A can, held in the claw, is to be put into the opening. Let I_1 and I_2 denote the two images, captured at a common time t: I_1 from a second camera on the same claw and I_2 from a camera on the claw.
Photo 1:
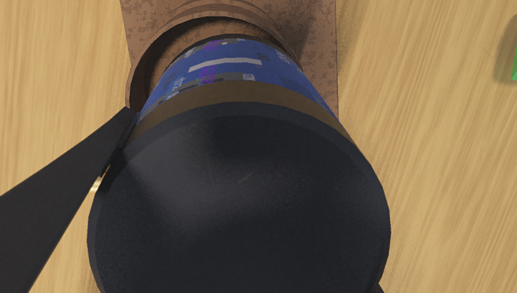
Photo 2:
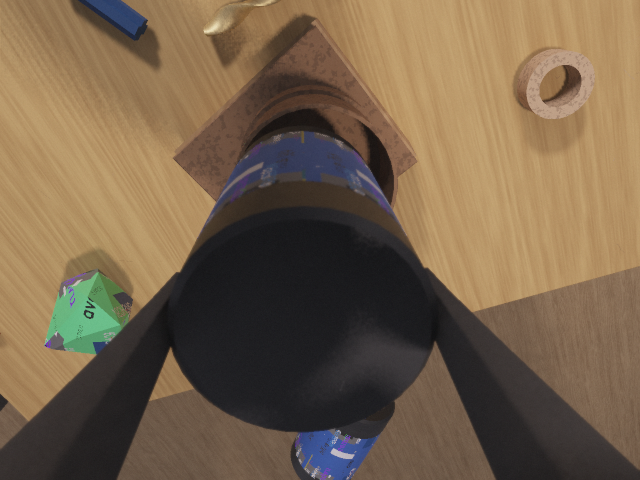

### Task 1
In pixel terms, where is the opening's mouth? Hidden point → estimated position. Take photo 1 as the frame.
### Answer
[217, 105]

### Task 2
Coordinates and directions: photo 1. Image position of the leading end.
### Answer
[233, 113]

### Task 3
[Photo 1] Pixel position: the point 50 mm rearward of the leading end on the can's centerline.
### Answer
[236, 162]

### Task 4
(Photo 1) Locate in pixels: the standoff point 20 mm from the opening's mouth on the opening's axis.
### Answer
[217, 120]

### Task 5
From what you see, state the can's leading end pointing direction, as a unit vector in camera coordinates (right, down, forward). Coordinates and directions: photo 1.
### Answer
[-0.06, -0.34, 0.94]

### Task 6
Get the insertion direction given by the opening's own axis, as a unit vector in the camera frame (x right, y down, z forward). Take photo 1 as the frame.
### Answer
[-0.06, -0.34, 0.94]

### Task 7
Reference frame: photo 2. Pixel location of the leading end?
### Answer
[302, 197]

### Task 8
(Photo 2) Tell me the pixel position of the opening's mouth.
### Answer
[316, 189]

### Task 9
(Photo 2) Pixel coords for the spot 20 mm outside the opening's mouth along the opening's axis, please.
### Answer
[317, 204]

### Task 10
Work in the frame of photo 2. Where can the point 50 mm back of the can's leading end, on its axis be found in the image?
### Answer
[303, 247]

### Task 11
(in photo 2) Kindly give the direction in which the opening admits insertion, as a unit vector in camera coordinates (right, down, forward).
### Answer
[-0.04, -0.41, 0.91]

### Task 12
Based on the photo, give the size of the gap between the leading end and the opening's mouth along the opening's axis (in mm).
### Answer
4.9 mm

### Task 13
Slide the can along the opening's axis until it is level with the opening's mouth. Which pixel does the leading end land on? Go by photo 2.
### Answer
[302, 193]

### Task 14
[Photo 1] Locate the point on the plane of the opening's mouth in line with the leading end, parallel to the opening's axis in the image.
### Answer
[233, 110]

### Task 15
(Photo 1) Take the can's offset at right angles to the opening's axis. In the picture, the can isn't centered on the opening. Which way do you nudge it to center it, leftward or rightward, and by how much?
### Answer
Leftward, 6.1 mm

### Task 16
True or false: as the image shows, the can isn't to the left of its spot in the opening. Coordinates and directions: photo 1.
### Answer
True

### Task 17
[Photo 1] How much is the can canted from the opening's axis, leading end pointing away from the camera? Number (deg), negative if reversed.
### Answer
0

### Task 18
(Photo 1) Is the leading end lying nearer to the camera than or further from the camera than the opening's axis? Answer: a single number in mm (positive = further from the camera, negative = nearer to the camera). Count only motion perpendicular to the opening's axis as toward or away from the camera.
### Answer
1.7

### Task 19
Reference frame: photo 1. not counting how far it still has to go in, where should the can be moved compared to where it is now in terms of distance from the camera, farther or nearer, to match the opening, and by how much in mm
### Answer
nearer, 1.7 mm

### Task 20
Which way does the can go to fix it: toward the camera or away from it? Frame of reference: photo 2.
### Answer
Toward the camera, 1.7 mm.

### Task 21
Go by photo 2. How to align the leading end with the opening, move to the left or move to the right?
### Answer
right

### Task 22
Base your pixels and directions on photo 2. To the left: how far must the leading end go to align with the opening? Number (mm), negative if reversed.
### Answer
-6.1
